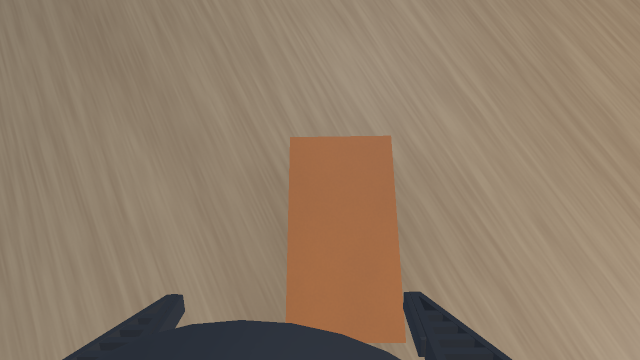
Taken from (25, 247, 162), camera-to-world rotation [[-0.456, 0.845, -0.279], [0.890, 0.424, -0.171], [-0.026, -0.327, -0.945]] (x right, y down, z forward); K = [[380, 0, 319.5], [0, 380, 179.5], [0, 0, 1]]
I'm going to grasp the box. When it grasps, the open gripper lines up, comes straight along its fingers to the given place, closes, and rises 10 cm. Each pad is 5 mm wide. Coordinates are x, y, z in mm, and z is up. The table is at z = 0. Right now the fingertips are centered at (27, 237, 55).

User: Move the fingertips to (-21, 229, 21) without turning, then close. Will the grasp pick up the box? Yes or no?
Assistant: Yes

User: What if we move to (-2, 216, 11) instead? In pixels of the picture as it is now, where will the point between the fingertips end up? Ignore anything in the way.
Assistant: (293, 212)
